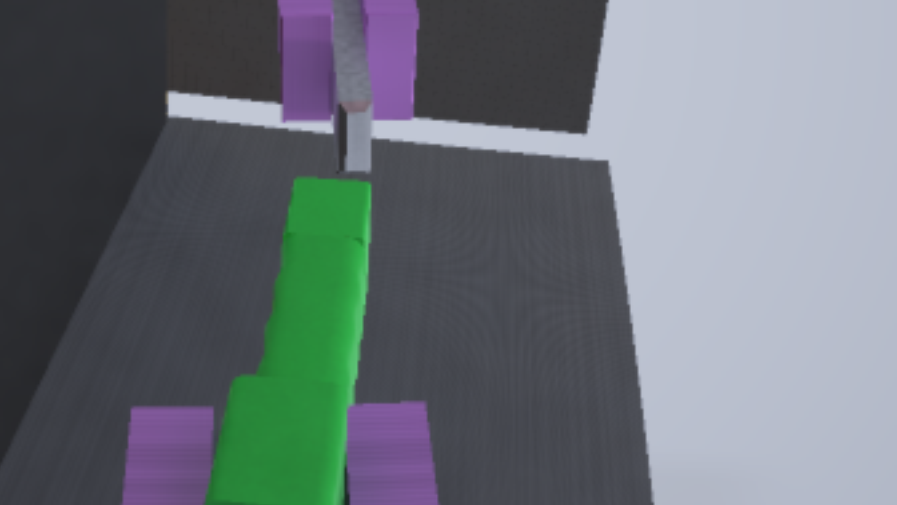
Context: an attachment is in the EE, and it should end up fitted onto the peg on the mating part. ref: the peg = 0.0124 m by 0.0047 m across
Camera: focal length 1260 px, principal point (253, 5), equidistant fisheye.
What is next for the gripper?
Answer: Swing the attachment's rear end 8.1° right, pivoting on its leading end. Shift the attachment 4 mm right and 6 mm away from the camera. Then push it straight on.

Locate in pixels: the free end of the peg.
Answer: (355, 142)

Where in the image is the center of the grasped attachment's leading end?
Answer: (331, 233)

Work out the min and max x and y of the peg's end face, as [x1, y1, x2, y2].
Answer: [345, 112, 364, 171]

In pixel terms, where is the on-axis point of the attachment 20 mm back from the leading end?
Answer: (313, 350)

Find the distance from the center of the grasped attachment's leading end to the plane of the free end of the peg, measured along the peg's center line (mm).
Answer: 26

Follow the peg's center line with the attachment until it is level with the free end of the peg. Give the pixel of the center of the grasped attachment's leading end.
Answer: (322, 110)

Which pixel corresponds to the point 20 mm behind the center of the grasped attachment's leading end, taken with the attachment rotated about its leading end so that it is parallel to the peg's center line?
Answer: (340, 353)
